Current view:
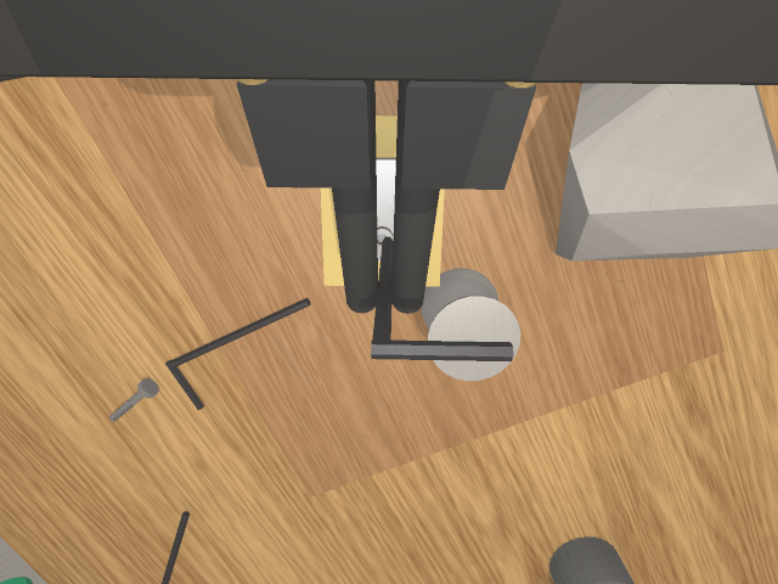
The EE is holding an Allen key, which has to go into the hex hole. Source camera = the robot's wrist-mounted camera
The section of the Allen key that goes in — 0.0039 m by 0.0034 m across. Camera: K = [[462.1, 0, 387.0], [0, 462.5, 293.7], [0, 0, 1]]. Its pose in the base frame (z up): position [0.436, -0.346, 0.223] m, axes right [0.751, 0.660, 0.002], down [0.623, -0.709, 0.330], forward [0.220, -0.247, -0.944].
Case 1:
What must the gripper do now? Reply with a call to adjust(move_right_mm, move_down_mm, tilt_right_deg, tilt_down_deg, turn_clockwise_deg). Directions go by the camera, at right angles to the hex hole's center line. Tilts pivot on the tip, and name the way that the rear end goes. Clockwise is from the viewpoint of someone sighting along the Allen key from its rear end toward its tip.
adjust(-2.1, 0.3, 1, -4, 0)
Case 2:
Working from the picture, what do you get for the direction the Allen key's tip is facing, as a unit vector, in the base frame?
[-0.03, 0.07, -1.00]
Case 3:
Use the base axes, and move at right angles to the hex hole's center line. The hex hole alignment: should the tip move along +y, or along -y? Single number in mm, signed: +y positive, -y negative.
-1.6
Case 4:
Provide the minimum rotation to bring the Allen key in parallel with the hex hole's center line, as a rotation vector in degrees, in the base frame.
[-4, -2, 0]
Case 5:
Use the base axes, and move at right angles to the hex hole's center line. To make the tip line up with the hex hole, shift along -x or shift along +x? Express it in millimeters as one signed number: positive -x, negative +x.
1.3
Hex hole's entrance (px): [382, 239]
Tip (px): [387, 241]
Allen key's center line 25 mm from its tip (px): [386, 265]
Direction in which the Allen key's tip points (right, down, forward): [0.02, -0.40, 0.92]
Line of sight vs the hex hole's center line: 13 degrees
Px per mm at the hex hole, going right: 2.7
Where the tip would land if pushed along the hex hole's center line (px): [387, 238]
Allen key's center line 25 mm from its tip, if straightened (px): [388, 259]
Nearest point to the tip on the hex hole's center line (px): [381, 242]
